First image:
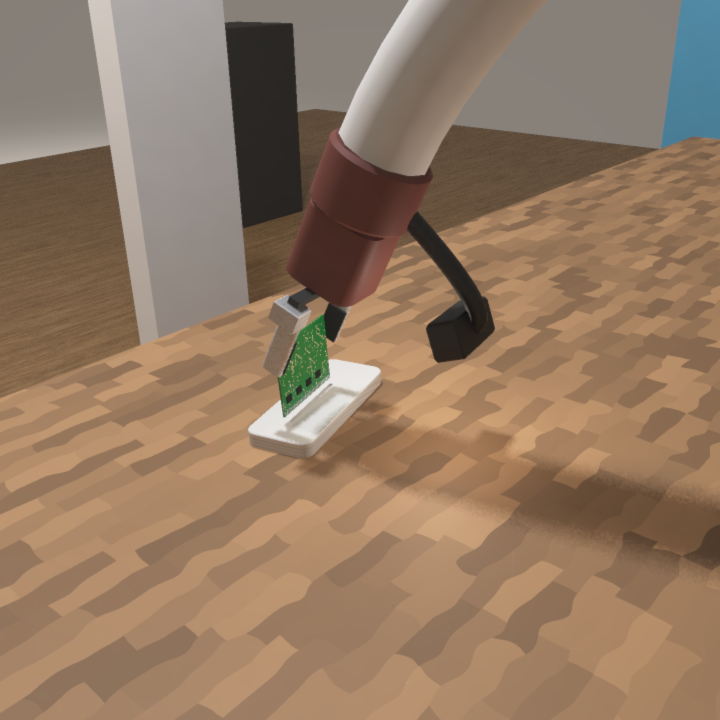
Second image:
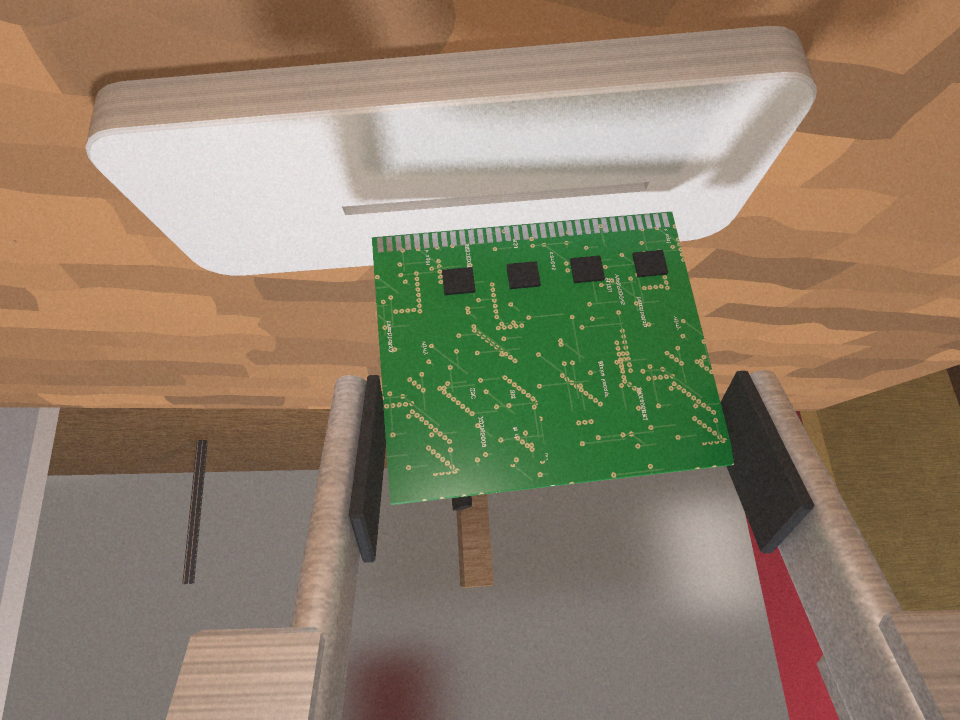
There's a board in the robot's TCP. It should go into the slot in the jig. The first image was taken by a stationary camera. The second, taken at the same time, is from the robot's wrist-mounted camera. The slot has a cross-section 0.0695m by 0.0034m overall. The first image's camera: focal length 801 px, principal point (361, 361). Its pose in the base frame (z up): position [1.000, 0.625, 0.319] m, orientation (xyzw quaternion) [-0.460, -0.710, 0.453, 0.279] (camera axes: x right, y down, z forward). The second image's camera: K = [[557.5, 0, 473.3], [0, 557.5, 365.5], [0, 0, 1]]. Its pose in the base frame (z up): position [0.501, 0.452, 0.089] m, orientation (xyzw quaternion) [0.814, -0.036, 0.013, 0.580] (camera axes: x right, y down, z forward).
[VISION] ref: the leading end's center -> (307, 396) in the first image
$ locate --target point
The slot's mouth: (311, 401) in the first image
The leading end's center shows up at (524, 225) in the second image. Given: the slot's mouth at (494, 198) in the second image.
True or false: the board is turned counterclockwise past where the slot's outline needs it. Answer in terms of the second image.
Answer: False
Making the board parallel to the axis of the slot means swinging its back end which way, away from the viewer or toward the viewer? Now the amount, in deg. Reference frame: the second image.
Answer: toward, 2 deg
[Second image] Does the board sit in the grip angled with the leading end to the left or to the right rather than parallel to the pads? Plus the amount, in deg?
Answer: left, 5 deg
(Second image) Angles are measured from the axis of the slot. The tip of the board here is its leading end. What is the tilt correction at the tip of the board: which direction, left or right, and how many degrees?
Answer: Right, 3°
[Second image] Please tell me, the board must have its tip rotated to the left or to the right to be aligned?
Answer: To the right.
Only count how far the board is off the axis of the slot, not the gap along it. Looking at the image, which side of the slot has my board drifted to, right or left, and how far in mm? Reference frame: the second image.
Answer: Right, 6.0 mm
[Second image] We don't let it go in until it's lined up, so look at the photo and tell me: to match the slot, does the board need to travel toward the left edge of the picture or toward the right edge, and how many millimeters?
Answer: Toward the left edge, 6.0 mm
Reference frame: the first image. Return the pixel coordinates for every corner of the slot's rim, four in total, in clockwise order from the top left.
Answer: (288, 421), (329, 383), (333, 383), (292, 422)
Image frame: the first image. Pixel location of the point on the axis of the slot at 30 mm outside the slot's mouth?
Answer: (310, 368)
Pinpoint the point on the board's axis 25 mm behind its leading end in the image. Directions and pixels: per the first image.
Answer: (304, 369)
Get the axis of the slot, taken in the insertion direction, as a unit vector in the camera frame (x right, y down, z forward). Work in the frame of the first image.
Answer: [0.02, 0.90, 0.43]
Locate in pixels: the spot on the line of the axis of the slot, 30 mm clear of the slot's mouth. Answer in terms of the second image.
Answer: (505, 319)
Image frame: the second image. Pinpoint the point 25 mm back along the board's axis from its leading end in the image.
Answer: (540, 329)
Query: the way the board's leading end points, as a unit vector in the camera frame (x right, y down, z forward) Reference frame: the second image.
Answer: [-0.12, -0.95, 0.29]
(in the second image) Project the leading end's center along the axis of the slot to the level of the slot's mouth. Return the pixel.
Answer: (520, 197)
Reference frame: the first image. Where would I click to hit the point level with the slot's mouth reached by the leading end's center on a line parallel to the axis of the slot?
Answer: (308, 405)
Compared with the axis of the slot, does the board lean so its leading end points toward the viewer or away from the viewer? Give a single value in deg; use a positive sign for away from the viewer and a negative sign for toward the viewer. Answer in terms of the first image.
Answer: 2
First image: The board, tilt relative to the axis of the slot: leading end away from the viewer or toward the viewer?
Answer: away
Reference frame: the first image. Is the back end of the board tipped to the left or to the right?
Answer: left
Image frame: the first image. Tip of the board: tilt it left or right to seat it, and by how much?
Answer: Left by 3°
